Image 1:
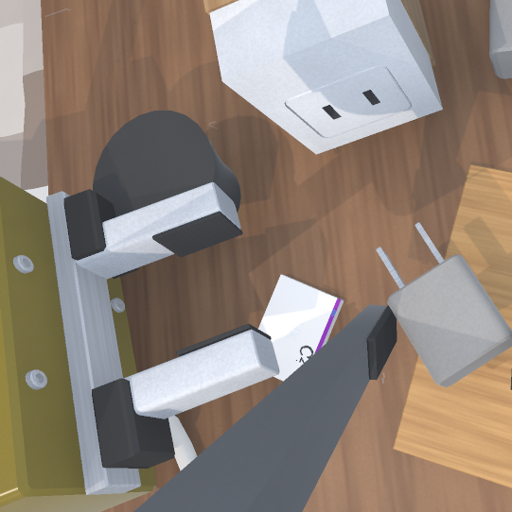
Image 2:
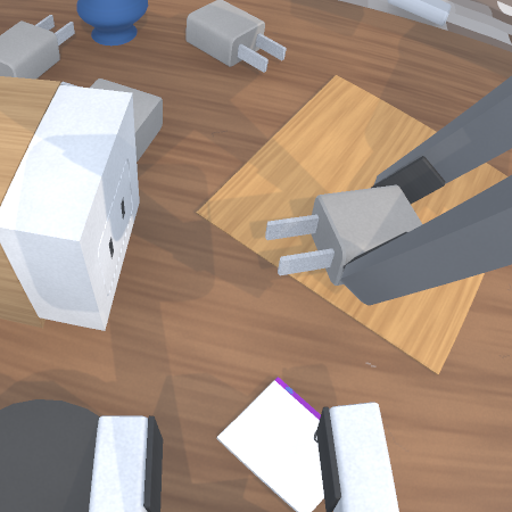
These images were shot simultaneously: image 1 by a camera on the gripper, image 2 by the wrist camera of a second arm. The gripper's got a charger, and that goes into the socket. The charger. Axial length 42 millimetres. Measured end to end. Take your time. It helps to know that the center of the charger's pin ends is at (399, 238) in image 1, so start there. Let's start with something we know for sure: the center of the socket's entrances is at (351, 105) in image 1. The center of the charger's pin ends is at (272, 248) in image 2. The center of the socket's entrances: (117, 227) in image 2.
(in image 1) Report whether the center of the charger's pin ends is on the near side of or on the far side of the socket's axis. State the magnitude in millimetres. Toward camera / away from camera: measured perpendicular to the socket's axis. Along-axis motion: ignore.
Far side, 3 mm

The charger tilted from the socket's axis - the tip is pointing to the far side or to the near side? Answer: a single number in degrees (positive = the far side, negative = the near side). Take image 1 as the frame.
8

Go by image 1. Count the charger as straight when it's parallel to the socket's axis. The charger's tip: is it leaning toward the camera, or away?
away

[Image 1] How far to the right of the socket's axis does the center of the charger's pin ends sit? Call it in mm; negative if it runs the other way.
5

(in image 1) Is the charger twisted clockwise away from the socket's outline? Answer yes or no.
Yes

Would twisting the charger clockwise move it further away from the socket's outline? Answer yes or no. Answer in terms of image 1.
Yes

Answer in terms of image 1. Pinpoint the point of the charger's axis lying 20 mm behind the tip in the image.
(436, 296)

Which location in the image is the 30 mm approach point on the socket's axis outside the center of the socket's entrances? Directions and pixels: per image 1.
(373, 200)

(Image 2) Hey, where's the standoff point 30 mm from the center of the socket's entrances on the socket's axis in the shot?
(230, 245)

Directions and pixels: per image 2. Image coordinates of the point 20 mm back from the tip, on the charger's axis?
(340, 237)

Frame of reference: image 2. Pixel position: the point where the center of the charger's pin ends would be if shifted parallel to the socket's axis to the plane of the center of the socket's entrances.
(121, 224)

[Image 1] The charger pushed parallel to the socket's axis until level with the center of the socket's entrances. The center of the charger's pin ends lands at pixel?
(369, 107)

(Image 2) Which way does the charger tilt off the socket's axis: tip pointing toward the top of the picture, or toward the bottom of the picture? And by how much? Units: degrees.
Down, 17 deg

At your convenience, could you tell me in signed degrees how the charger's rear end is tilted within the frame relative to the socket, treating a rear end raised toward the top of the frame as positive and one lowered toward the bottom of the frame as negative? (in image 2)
+17°
